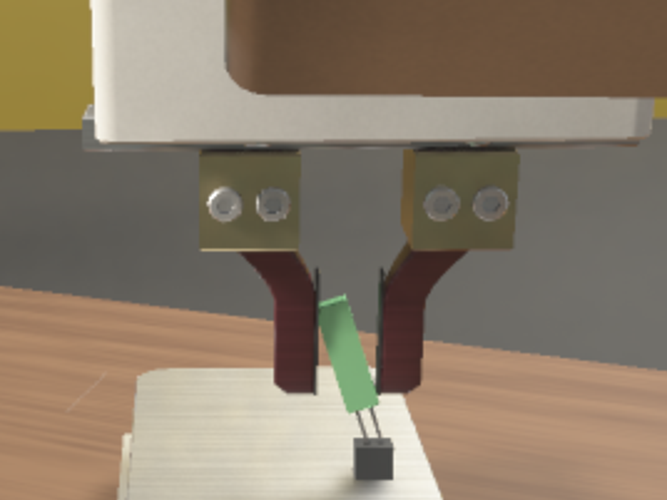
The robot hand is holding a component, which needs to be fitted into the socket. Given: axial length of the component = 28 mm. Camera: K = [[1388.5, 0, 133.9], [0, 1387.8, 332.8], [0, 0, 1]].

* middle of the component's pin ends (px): (373,439)
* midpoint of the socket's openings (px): (373,442)
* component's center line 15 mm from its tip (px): (349,365)
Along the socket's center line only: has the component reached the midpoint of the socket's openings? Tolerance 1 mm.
yes
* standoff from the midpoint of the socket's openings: 1 mm
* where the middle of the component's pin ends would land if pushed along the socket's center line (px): (373,442)
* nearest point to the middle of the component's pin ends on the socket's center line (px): (373,439)
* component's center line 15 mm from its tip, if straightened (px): (376,363)
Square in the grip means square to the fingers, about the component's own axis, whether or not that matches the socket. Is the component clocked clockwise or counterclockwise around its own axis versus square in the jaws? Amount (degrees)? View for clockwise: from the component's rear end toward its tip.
Hard to tell from this view: somewhere between 36° clockwise and 28° counterclockwise. I'd look again from closer, or from another side.
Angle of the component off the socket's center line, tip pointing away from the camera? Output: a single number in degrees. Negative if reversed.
-2
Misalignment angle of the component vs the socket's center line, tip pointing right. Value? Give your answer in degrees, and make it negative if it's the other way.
18
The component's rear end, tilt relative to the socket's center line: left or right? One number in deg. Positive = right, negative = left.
-18
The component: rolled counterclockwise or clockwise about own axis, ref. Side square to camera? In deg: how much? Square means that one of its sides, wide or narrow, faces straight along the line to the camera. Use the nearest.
Hard to tell from this view: probably between 25° clockwise and 38° counterclockwise. I'd look again from closer, or from another side.
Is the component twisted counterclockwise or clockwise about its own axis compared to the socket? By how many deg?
Can't tell exactly from this view: probably between 12° clockwise and 52° counterclockwise. A closer look or another angle would help.
